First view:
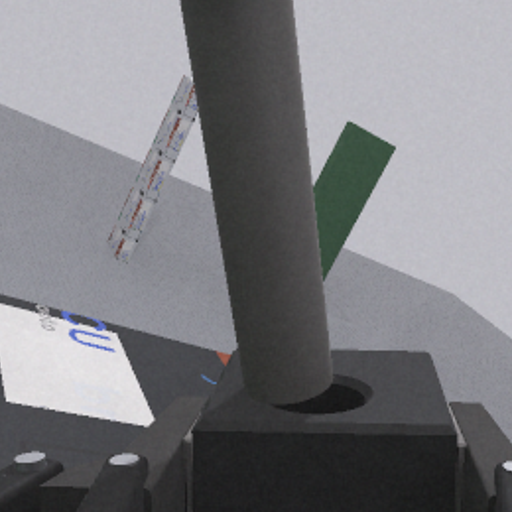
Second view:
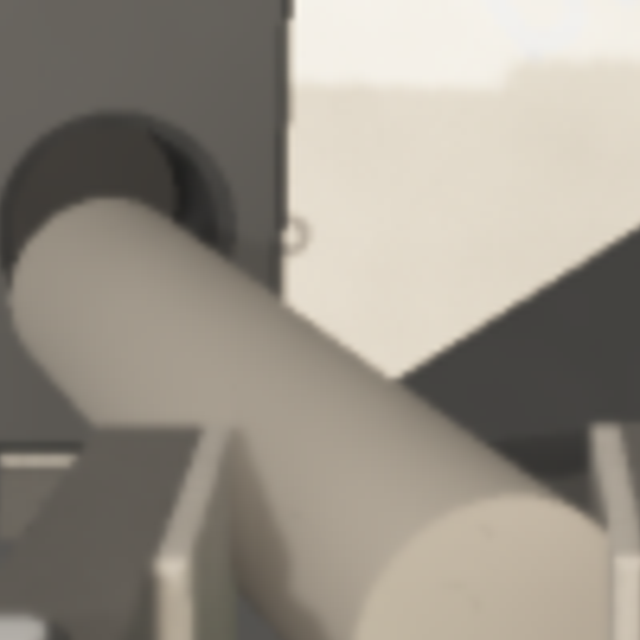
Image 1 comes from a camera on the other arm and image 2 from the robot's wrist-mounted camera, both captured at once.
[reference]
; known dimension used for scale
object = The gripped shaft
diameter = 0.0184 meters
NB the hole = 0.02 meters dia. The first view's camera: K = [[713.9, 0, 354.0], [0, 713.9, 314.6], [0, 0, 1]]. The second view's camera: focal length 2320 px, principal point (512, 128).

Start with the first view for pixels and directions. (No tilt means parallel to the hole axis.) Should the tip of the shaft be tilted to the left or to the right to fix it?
The tip should be tilted to the left.
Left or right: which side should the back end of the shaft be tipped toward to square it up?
Right
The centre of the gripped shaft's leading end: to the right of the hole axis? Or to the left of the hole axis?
Left
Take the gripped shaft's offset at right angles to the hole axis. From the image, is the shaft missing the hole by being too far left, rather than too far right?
Yes
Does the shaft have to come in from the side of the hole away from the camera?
Yes
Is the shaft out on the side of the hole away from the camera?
Yes
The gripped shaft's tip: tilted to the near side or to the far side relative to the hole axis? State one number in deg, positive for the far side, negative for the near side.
9
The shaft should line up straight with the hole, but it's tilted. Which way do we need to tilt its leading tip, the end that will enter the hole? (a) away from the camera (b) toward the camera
b
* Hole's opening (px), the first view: (317, 392)
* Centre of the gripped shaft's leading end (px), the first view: (288, 380)
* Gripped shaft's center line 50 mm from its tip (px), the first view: (255, 136)
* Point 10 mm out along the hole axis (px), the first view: (317, 345)
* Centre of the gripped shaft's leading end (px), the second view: (106, 292)
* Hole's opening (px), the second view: (117, 229)
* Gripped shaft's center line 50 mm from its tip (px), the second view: (262, 433)
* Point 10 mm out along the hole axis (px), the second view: (127, 239)
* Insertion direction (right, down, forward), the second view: [-0.25, -0.05, 0.97]
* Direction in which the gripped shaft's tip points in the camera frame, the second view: [-0.40, -0.15, 0.90]
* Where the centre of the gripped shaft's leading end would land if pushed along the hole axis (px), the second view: (104, 290)
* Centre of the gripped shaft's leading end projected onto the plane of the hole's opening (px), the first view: (289, 389)
